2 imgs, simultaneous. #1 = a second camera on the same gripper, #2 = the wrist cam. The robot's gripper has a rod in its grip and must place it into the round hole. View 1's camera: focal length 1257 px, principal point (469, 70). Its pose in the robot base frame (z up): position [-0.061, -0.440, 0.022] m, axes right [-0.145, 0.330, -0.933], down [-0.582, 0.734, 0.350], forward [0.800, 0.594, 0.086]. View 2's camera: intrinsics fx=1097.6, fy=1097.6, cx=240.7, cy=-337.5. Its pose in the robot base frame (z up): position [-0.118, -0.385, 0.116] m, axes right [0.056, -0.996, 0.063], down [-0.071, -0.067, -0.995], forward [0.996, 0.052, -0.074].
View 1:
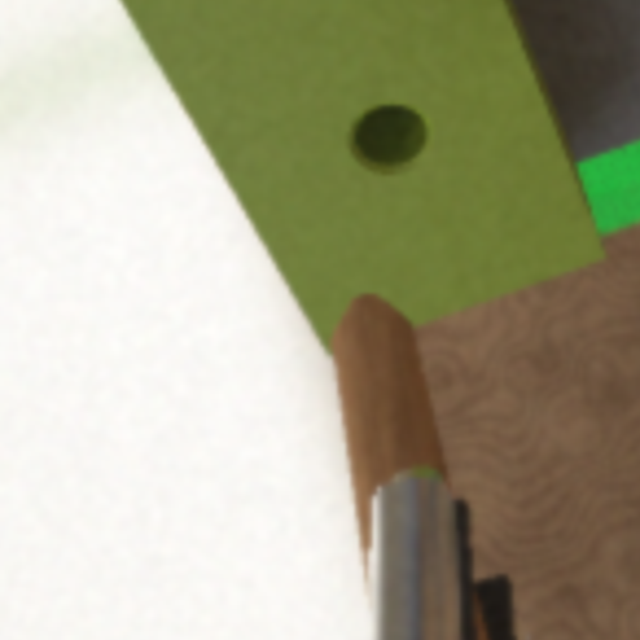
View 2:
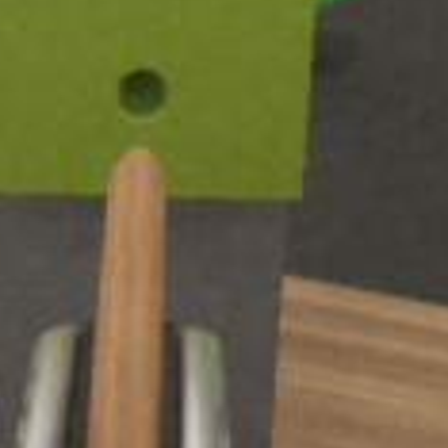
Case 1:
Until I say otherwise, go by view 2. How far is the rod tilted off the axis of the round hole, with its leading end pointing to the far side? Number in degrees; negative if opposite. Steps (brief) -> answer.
If it were straight, the rod would be seen about 29° from end-on
It's seen about 34° from end-on
Its tail end leans 34 - 29 = 5° to the far side, so its leading end points to the near side
=> -5

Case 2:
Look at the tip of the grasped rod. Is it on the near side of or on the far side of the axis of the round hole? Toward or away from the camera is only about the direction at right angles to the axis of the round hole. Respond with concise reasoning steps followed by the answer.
View 2: leading end at (138, 158), round hole at (142, 95)
View 1: leading end at (367, 309), round hole at (391, 138)
Let g be the gap along the axis, d the offset away from view 2's camera, and s the offset to the right in view 2
s ≈ 0.1 mm
In view 2 it looks 7.1 mm out along the axis: 0.44 g + 0.9 d = 7.1
In view 1 it looks 13.4 mm out along the axis: 0.54 g - 0.25 d - 0.8 s = 13.4
Solving: g = 23.3 mm, d = -3.5 mm
=> Near side
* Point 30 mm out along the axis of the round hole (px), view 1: (412, 354)
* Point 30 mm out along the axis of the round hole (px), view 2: (134, 217)
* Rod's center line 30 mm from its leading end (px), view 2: (128, 353)
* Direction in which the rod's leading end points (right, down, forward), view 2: [-0.06, -0.17, 0.98]
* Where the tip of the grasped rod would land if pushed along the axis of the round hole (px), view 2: (144, 72)
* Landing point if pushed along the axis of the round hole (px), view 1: (358, 150)
